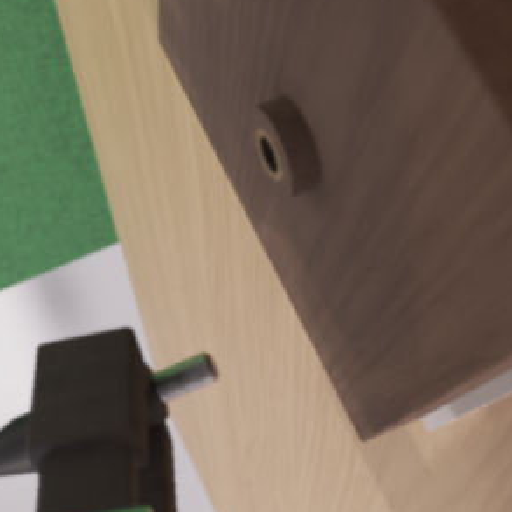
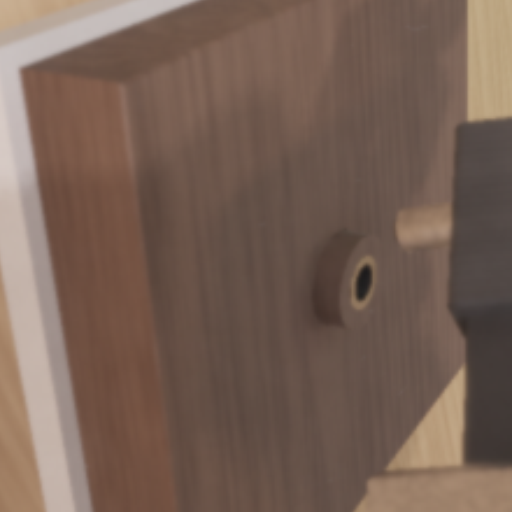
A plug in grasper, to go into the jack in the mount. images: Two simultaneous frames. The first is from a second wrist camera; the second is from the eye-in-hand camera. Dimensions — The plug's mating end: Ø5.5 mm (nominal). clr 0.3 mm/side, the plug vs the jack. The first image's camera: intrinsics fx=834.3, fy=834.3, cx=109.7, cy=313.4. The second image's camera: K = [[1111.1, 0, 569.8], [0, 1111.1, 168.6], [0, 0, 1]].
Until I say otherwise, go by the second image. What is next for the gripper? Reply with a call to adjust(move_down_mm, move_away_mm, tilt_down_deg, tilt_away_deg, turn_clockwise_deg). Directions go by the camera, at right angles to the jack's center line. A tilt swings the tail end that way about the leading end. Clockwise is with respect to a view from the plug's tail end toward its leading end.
adjust(7.9, 30.1, 16, 6, 0)
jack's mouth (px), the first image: (268, 154)
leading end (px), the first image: (214, 364)
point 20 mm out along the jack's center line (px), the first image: (145, 205)
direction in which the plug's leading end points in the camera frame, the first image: [0.88, -0.40, -0.23]
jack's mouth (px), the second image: (363, 282)
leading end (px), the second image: (400, 230)
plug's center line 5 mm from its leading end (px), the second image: (437, 226)
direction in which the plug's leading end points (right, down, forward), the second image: [-0.94, 0.13, 0.32]
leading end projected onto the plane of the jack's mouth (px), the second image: (277, 208)
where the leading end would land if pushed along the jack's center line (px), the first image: (310, 324)
